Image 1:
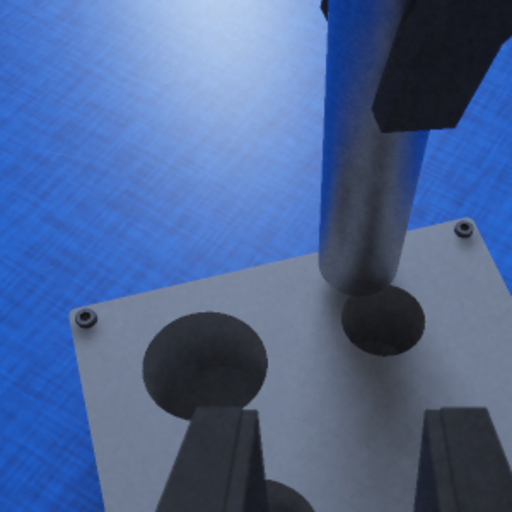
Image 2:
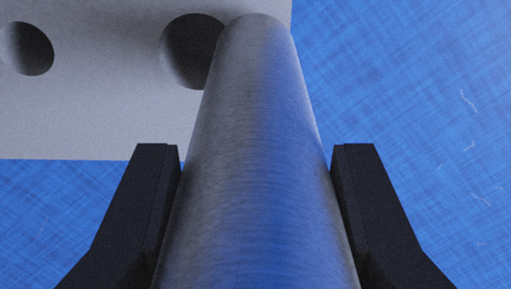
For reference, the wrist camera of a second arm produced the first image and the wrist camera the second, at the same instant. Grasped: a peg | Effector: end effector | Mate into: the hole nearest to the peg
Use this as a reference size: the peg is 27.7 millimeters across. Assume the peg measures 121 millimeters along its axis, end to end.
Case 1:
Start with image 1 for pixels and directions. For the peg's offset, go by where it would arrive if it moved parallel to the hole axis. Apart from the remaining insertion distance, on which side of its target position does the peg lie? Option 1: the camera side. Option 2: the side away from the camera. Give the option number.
2
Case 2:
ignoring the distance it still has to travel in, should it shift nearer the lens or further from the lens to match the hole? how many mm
nearer the lens, 17 mm
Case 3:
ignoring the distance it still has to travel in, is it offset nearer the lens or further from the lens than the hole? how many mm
further from the lens, 17 mm
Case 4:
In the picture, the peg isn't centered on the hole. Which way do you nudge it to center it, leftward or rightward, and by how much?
Rightward, 12 mm
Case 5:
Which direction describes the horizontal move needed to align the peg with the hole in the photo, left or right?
Right
